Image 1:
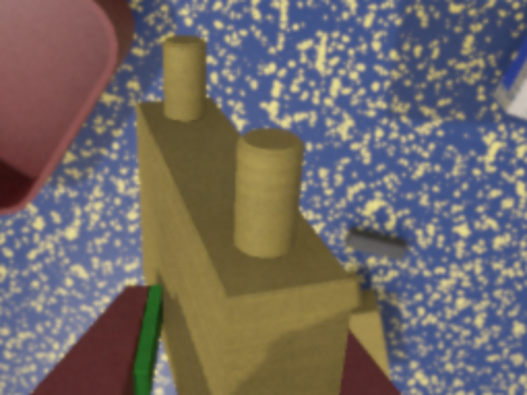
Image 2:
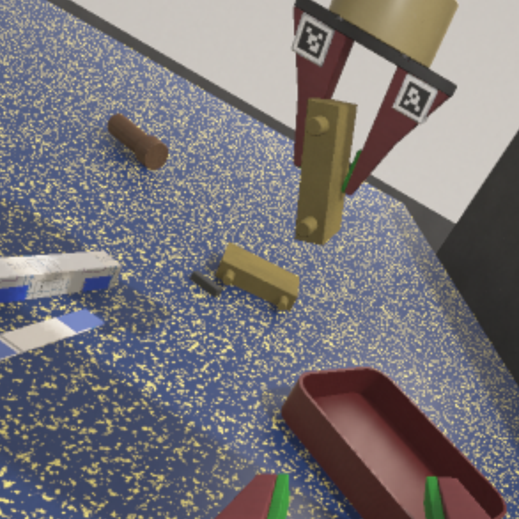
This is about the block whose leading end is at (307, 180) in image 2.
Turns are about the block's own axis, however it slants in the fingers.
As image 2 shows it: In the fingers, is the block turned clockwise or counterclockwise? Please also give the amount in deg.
Counterclockwise, 16.3°
